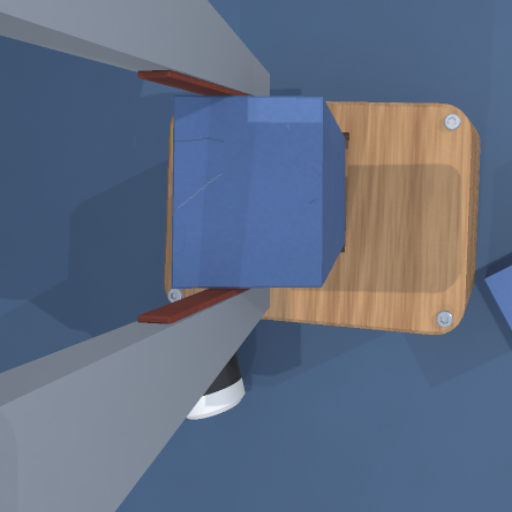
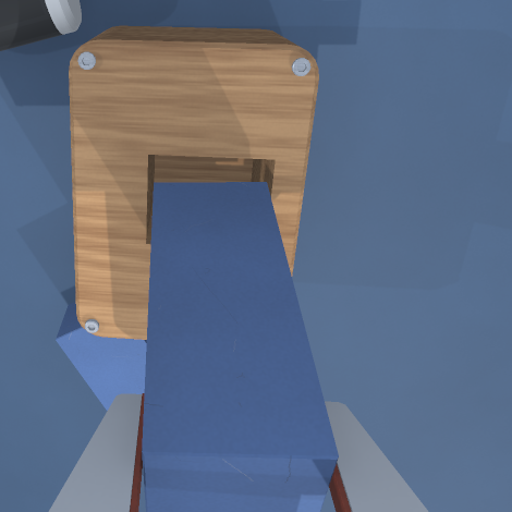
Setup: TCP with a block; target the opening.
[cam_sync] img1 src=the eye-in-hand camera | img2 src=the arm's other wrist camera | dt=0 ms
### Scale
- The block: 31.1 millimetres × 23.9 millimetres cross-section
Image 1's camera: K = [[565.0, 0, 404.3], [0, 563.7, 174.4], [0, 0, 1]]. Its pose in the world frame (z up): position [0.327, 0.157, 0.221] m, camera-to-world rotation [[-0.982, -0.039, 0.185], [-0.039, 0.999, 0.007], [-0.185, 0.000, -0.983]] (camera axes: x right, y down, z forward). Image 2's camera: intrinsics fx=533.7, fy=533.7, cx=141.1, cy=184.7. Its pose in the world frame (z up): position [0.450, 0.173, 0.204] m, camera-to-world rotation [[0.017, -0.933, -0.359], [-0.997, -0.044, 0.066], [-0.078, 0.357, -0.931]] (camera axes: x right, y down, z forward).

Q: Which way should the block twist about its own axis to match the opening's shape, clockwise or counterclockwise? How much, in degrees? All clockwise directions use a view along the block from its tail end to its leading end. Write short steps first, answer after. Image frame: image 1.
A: Across its leading end, its midline runs from [304, 243] to [305, 138]
Matched to the opening, that would run from [302, 243] to [307, 138]
So it's rolled about 2° counterclockwise
Answer: Clockwise, 2 degrees
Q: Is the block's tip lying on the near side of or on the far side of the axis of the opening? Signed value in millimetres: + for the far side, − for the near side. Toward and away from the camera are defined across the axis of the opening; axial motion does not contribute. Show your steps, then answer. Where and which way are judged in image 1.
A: Image 1: leading end at [304, 190], opening at [301, 190]
Image 2: leading end at [208, 215], opening at [208, 203]
Let g be the gap along the axis, d the offset away from image 1's camera, and s the offset downward in image 1
s ≈ 0.2 mm
In image 1 it looks -1.0 mm out along the axis: 0.36 g + 0.93 d = -1.0
In image 2 it looks 3.4 mm out along the axis: 0.39 g - 0.92 d - 0.03 s = 3.4
Solving: g = 3.2 mm, d = -2.3 mm
Answer: -2.3
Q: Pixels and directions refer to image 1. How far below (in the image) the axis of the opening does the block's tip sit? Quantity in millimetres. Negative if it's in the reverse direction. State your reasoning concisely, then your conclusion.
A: Leading end at [304, 190], opening at [301, 190]
Gap along the axis ≈ 3.3 mm
Pushed straight in, it lands at [308, 190]
Its miss has a component of 0.6 px toward the bottom of the picture
Scale that way ≈ 3.29 px/mm
Offset = 0.6 / 3.29 = 0.2 mm
Answer: 0.2
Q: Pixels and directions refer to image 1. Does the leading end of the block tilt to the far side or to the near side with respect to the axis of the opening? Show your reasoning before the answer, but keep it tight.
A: Leading end at [304, 190]
50 mm back along its center line: [276, 191]
If it were straight, that would be at [219, 197]
The difference has a component of 53.8 px to the near side
At about 4.45 px/mm, that's 53.8 / 4.45 = 12.1 mm
Its tail end leans asin(12.1 / 50) = 14° that way, so its leading end points to the far side
Answer: Far side
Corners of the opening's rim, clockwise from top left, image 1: [259, 130], [349, 132], [344, 252], [255, 246]
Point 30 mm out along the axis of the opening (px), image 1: [257, 193]
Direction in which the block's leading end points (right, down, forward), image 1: [-0.06, 0.03, 1.00]
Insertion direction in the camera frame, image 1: [0.19, 0.00, 0.98]
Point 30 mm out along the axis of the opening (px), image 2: [212, 251]
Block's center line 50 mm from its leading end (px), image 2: [222, 360]
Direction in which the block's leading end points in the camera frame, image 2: [0.04, -0.57, 0.82]
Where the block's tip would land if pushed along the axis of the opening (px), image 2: [207, 210]
